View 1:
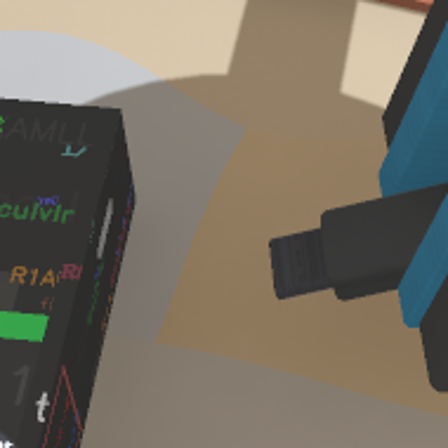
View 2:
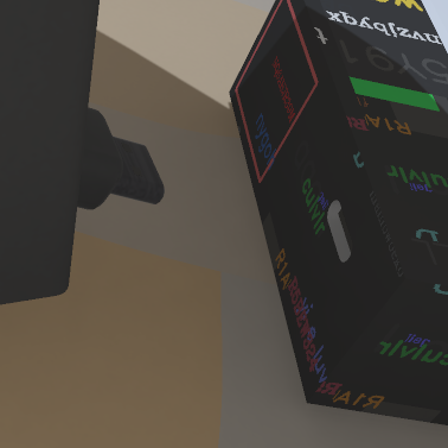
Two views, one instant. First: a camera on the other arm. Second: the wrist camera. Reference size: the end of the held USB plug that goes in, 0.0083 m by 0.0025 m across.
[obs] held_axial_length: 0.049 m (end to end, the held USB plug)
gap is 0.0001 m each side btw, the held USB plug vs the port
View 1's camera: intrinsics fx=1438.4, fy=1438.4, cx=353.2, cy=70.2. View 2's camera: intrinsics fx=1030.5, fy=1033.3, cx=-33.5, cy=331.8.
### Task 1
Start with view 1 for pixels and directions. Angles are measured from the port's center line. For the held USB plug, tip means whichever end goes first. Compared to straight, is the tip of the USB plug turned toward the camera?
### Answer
No
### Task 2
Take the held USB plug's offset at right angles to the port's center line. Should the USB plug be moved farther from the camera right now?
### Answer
Yes
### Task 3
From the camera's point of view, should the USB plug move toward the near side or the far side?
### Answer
Toward the far side.
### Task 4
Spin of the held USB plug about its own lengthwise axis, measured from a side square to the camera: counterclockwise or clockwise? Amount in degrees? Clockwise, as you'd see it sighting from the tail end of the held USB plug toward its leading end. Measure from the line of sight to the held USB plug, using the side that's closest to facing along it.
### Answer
clockwise, 31.9°
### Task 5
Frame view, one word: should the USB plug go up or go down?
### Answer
up
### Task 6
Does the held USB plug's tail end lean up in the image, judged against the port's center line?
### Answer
yes
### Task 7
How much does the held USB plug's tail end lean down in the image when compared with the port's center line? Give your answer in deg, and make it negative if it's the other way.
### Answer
-17.8
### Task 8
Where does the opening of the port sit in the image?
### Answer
(105, 228)
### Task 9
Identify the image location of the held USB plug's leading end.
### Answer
(273, 269)
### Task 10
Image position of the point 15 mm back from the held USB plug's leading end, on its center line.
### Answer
(393, 242)
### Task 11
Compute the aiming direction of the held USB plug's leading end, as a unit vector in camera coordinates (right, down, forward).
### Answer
[-0.97, 0.23, 0.08]
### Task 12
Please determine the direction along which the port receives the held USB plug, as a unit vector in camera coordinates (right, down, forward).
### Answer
[-1.00, -0.09, 0.04]
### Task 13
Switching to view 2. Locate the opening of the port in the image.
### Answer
(339, 230)
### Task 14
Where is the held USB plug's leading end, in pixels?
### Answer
(150, 174)
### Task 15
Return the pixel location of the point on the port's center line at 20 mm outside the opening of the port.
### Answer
(165, 197)
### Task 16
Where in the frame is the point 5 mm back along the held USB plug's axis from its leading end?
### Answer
(112, 164)
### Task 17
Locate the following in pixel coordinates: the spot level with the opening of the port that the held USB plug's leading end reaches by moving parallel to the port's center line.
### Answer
(331, 209)
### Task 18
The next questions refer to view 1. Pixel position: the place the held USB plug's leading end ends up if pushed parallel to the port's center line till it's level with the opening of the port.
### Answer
(99, 253)
